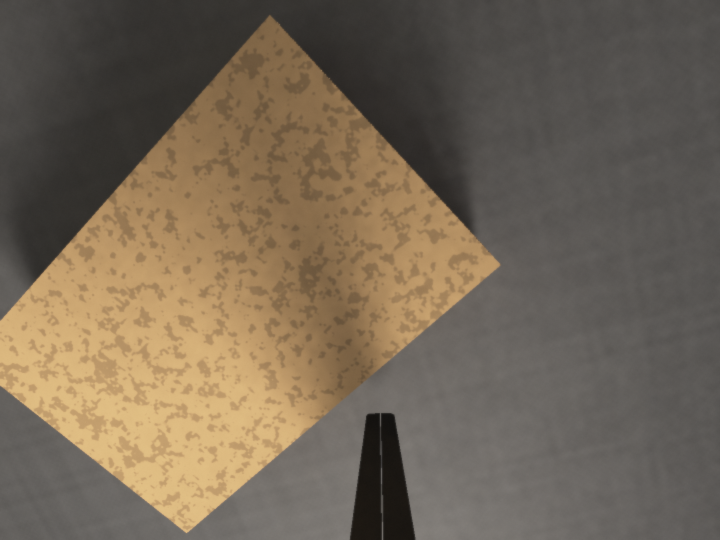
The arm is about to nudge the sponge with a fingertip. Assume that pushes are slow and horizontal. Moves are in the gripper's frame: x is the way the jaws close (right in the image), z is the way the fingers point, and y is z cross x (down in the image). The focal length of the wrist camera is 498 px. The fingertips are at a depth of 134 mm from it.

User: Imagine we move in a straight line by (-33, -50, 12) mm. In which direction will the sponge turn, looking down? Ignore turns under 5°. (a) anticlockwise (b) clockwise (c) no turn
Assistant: a
